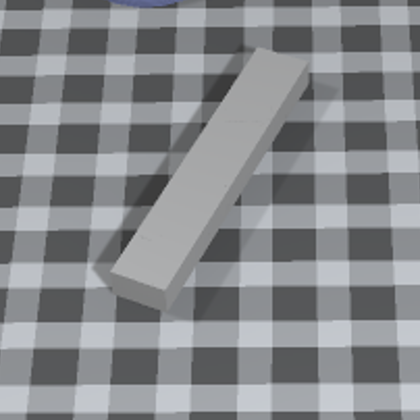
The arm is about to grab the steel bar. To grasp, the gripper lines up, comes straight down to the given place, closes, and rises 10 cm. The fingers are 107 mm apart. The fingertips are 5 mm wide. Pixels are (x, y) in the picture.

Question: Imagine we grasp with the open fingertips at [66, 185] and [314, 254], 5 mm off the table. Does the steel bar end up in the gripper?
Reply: Yes
